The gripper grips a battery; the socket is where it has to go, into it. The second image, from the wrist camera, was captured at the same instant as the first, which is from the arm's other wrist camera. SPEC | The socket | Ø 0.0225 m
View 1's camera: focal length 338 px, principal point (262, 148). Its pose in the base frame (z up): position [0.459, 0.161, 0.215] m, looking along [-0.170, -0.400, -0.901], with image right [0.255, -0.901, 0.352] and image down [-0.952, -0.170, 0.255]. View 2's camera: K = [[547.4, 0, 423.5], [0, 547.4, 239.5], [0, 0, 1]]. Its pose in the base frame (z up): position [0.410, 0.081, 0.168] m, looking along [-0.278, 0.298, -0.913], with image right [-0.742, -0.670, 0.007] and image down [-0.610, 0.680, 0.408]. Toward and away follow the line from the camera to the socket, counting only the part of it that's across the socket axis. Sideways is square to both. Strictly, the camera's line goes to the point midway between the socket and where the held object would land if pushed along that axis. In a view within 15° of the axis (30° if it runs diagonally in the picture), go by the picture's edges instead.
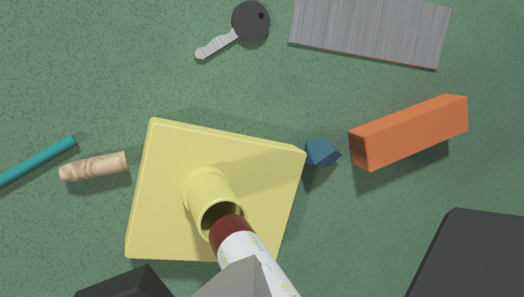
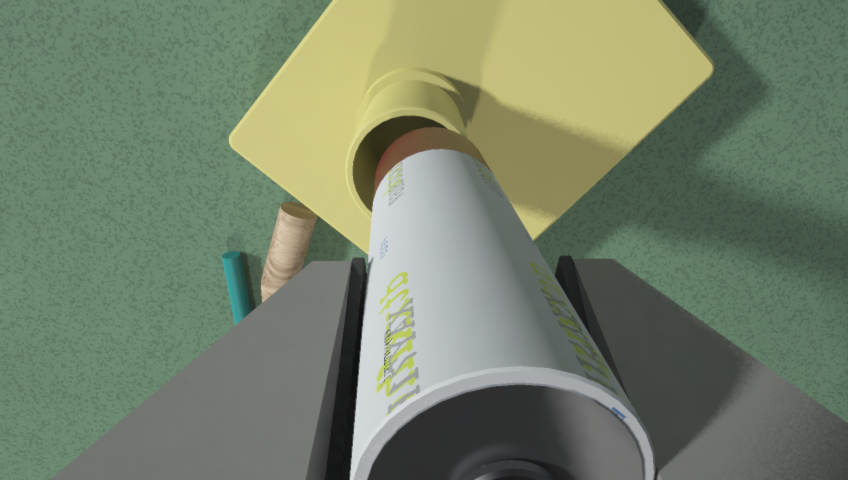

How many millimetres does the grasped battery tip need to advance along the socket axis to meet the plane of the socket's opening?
5.4 mm
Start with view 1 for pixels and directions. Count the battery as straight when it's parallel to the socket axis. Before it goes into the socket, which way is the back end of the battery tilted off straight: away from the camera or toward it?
The back end is tilted 3° away from the camera.
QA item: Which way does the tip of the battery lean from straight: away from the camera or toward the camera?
The tip leans 3° toward the camera.
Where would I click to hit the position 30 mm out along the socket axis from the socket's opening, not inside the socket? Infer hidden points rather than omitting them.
(241, 254)
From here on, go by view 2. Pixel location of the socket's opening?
(410, 173)
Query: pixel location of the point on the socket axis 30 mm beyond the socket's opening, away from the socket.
(407, 235)
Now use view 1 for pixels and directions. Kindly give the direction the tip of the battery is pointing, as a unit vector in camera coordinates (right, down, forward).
[-0.38, -0.29, 0.88]
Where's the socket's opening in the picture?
(223, 222)
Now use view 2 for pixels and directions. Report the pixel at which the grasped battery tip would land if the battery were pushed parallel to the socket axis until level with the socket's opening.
(431, 174)
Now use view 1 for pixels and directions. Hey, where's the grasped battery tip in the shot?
(229, 233)
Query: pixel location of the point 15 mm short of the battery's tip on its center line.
(239, 250)
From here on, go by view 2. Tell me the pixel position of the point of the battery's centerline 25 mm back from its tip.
(444, 236)
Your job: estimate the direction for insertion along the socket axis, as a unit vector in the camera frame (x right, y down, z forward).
[-0.01, -0.41, 0.91]
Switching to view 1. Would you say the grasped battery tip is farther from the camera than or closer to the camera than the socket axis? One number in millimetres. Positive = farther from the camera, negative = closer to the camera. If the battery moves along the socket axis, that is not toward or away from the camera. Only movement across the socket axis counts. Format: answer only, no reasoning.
4.0
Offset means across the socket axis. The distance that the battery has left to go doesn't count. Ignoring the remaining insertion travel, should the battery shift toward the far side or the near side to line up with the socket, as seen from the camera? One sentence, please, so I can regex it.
It should shift toward the near side.
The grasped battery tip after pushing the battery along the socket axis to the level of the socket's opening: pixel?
(226, 228)
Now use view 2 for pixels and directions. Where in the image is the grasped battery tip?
(431, 183)
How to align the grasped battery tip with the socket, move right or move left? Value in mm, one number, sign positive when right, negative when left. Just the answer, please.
-4.0
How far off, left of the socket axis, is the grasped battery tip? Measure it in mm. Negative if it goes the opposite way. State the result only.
-4.0
